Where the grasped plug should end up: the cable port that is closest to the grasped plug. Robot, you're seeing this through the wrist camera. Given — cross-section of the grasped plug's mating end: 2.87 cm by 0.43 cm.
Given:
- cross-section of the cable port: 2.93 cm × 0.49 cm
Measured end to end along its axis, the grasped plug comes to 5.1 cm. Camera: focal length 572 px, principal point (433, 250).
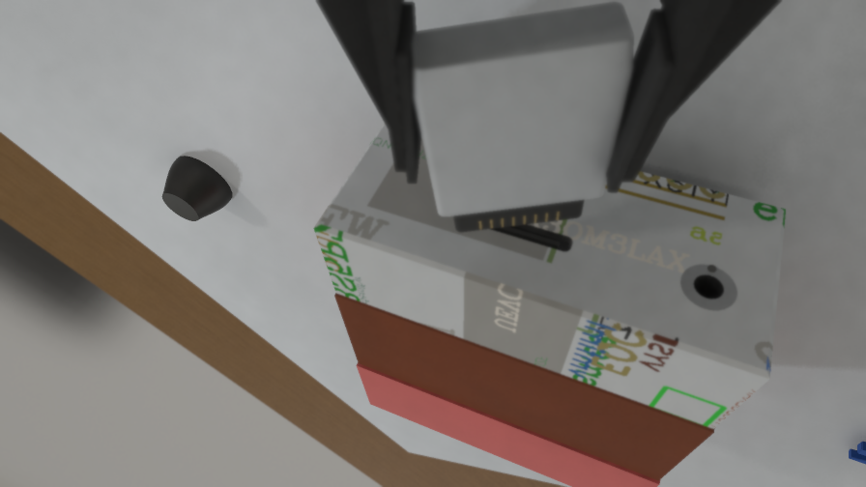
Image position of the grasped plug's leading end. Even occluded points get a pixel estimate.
(517, 217)
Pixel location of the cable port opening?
(514, 228)
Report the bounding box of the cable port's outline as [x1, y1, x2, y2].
[459, 207, 571, 251]
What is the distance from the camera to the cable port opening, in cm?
14.5 cm
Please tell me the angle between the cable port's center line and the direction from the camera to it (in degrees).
38 degrees
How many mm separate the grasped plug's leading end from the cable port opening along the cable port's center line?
11.9 mm
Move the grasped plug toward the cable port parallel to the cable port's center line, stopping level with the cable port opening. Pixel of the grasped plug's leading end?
(513, 248)
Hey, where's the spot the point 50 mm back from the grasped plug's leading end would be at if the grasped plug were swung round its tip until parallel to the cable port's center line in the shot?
(543, 19)
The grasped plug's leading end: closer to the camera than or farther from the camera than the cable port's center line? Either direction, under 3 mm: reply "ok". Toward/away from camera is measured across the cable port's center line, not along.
Closer
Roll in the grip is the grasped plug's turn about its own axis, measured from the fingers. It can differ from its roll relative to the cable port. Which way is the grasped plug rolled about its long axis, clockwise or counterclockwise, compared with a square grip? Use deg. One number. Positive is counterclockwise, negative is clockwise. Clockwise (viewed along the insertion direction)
8
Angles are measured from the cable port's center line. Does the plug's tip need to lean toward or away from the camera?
It needs to lean toward the camera.
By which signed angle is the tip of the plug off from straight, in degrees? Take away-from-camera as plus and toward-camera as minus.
+6°
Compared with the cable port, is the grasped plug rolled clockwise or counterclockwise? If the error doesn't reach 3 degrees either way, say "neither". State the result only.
Counterclockwise
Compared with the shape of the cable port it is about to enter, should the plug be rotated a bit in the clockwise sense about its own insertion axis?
Yes
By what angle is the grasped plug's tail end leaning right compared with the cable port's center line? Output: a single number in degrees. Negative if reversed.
-4
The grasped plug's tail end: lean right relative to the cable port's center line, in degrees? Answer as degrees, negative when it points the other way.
-4
